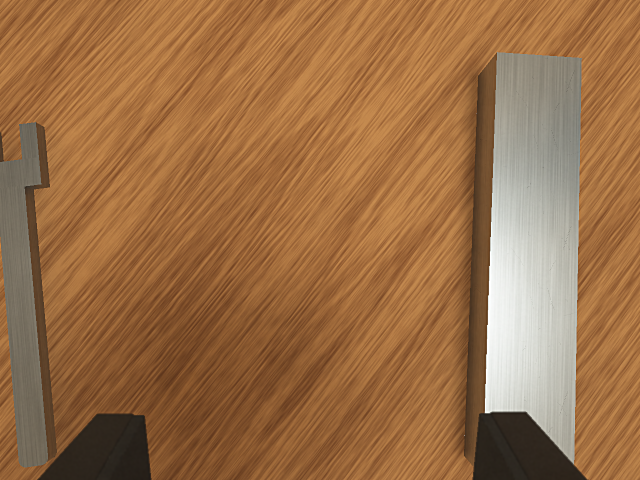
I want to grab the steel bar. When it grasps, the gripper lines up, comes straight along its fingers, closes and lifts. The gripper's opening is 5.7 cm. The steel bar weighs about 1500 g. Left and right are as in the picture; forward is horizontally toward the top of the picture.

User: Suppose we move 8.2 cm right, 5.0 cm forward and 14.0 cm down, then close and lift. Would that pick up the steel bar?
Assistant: No

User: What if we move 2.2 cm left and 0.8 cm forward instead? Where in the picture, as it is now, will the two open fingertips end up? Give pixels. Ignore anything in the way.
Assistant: (26, 406) and (350, 404)

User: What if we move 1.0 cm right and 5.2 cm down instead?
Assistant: (247, 389) and (449, 388)

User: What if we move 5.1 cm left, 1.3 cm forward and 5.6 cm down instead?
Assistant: (37, 341) and (235, 340)
